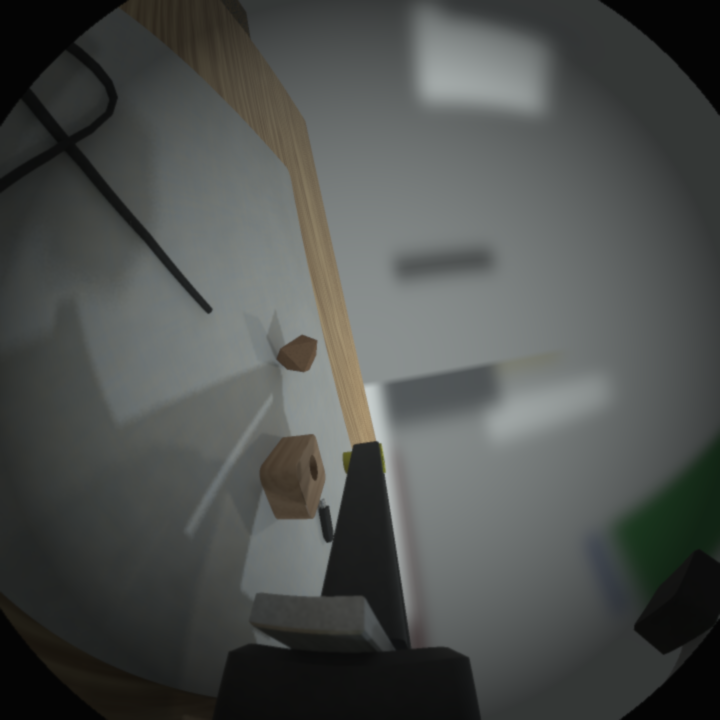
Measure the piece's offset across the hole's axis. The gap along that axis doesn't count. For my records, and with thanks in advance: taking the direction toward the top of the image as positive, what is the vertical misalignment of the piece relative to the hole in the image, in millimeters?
+0.9 mm
